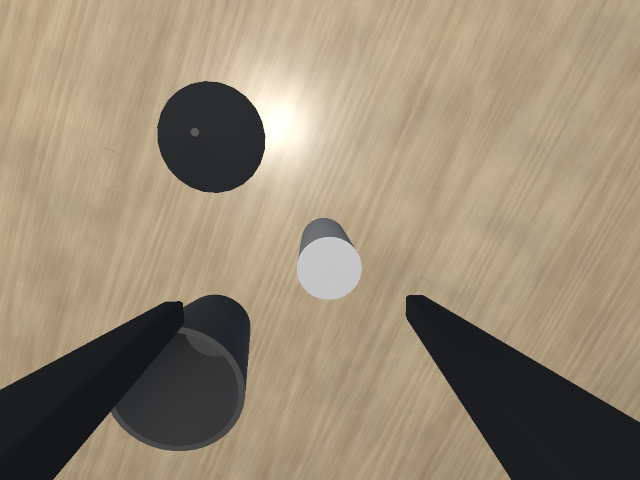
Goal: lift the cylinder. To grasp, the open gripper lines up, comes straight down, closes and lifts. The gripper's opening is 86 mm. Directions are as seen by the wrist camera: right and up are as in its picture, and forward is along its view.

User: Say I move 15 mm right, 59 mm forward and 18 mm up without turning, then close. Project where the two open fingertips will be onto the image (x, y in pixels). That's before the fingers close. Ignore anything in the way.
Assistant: (254, 257) and (405, 254)

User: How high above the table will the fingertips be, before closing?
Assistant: 53 mm

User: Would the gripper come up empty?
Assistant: No
